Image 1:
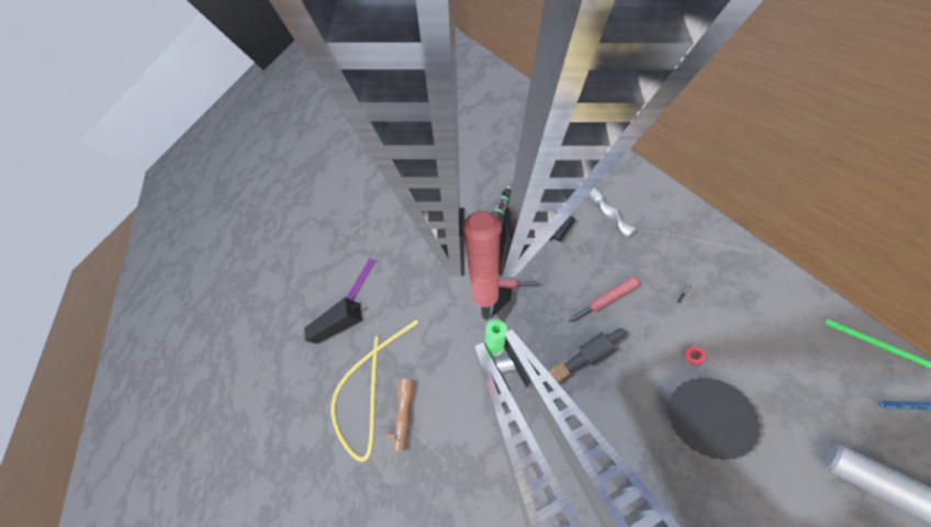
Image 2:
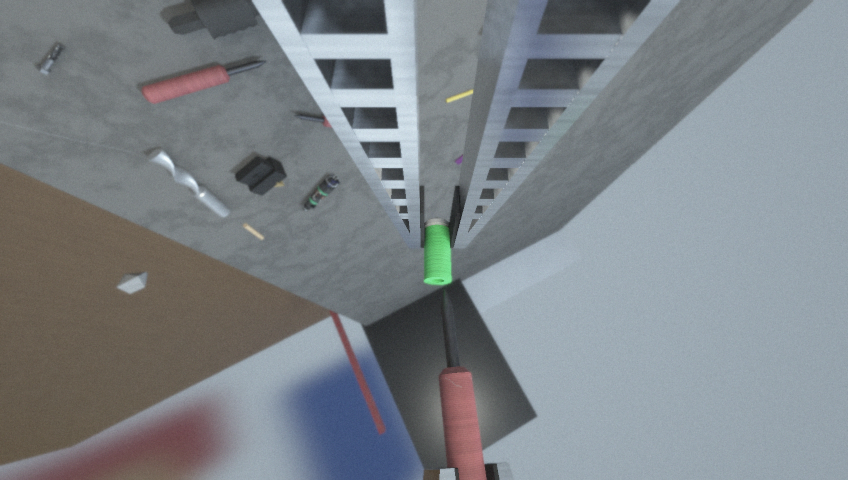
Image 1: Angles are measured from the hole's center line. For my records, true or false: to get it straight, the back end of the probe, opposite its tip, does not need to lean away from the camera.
False

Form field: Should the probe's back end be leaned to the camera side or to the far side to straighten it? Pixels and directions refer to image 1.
The back end should be leaned 5.8° to the far side.

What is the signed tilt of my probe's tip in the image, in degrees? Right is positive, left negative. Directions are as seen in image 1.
2.2°

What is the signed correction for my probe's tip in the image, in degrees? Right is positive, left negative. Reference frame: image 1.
-2.2°

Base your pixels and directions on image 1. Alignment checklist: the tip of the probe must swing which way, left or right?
left

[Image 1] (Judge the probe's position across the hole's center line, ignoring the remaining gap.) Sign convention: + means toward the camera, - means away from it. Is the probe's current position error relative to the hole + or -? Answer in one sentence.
The error is -.

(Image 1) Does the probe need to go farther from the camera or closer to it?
Closer to the camera, by 3.3 mm.

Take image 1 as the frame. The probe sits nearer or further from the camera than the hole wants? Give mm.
Further, 3.3 mm.

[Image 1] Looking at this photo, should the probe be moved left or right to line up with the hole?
It should be moved right.

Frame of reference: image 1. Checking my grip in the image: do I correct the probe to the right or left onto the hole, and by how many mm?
Right, 5.2 mm

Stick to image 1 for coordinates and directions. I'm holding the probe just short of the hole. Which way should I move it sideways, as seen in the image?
Right.
